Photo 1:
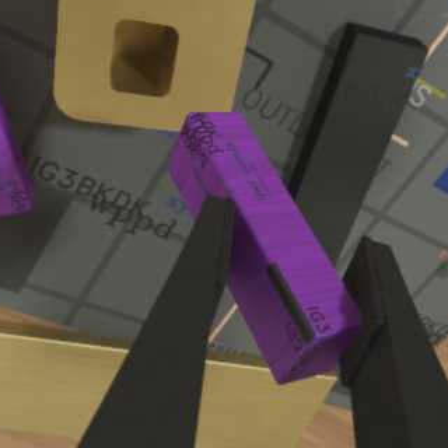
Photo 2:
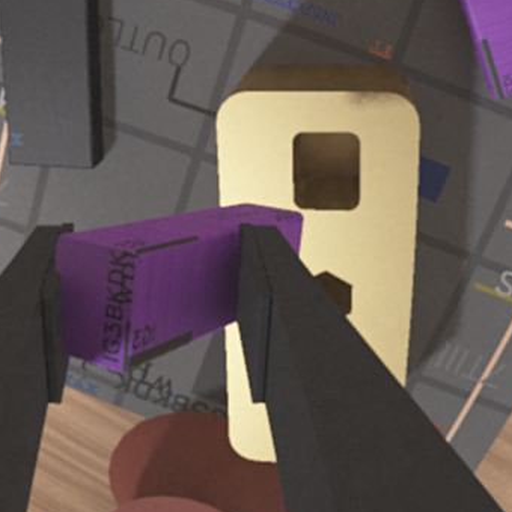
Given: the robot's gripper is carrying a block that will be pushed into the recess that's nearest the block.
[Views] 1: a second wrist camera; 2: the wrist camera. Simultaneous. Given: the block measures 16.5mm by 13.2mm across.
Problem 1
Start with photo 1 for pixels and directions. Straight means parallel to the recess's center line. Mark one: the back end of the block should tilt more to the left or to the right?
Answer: left
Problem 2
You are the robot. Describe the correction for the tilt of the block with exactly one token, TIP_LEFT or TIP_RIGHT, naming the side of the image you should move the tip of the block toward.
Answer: TIP_RIGHT
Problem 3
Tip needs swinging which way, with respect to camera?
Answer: Away from the camera.
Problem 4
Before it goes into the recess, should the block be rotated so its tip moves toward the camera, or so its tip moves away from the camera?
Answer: It should be rotated so its tip moves away from the camera.
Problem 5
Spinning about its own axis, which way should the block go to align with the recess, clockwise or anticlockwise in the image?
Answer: It should go anticlockwise.
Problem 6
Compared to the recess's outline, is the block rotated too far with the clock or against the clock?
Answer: with
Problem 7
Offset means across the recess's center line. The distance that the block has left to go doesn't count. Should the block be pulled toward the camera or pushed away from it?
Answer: pulled
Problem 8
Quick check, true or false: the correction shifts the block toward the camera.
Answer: True
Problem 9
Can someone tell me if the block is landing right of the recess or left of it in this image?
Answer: It's landing right of it.
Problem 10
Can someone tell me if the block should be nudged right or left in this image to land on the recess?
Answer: It should be nudged left.
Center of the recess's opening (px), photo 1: (143, 59)
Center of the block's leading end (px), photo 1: (203, 140)
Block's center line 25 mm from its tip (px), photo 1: (251, 227)
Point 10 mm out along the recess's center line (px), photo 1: (146, 75)
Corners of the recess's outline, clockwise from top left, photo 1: (115, 17), (180, 27), (169, 98), (107, 90)
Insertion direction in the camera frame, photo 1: [-0.21, -0.62, 0.76]
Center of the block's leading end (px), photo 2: (268, 249)
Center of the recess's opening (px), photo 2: (326, 171)
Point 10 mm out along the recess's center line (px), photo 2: (324, 184)
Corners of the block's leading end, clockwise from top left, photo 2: (241, 201), (305, 212), (294, 298), (232, 284)
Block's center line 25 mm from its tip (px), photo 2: (204, 268)
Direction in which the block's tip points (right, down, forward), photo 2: [0.53, -0.14, 0.84]
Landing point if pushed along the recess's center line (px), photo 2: (289, 177)
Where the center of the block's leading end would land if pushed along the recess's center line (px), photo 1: (178, 59)
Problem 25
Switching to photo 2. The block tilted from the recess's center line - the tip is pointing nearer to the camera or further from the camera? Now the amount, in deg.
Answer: 11° further
